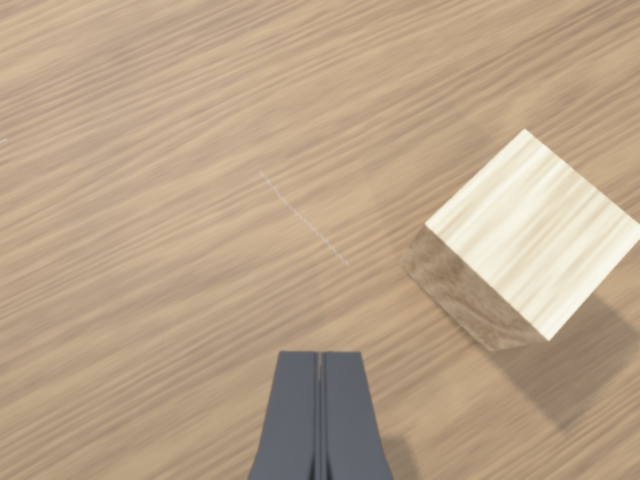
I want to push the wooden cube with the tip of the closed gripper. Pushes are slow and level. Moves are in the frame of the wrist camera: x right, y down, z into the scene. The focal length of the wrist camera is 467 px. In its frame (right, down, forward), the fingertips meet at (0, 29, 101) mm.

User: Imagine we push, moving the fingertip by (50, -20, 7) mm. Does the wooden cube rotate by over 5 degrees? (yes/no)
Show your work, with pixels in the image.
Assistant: The push goes from (319, 375) to (535, 280).
In the image, it goes mostly right.
The center of mass is at (504, 248). Projected to the push's height, it's at (519, 238).
The push's line passes below the center of mass.
Pushing right, below the center of mass, turns it counterclockwise.
Answer: yes
